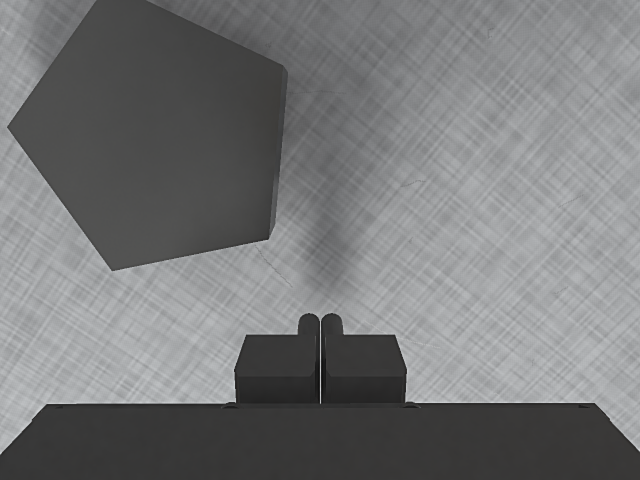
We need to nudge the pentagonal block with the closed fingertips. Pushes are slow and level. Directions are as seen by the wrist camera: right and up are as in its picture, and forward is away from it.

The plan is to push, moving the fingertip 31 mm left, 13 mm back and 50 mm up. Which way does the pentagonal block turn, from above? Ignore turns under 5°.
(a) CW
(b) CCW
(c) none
b
